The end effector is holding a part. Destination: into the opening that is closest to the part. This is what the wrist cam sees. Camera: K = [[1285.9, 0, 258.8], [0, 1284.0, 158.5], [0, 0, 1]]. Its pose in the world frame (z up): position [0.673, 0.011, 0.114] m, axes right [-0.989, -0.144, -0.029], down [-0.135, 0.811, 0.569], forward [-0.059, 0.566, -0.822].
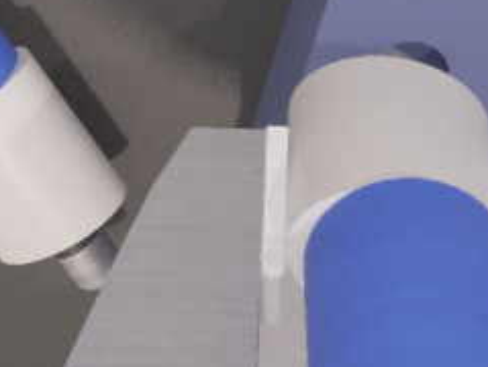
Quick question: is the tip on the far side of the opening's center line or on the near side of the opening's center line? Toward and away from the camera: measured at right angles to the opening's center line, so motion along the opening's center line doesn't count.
Near side

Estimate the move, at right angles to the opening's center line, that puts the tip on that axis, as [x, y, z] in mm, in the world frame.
[-2.8, -0.2, 0.0]

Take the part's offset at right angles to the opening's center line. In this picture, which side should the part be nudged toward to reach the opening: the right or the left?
It should be nudged toward the right.

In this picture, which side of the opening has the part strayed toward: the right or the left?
It has strayed toward the left.

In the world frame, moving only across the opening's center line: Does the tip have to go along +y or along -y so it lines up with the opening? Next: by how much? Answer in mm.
0 mm

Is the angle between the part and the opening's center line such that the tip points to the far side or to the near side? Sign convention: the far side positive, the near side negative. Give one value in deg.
+3

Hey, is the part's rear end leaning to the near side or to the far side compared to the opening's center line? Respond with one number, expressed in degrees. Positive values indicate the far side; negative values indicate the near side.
-3

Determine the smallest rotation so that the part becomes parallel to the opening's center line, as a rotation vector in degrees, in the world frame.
[-3, 0, 0]

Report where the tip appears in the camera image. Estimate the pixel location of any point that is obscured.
(384, 75)

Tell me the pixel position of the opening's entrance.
(409, 75)

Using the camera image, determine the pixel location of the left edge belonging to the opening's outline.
(370, 80)

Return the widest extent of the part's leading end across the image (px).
62

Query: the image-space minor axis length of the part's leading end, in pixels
54

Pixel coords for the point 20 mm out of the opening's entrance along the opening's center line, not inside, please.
(423, 181)

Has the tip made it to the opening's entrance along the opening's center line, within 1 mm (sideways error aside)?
Yes

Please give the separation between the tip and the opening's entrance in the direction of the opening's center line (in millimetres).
0

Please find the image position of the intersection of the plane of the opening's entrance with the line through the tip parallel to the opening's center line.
(384, 74)
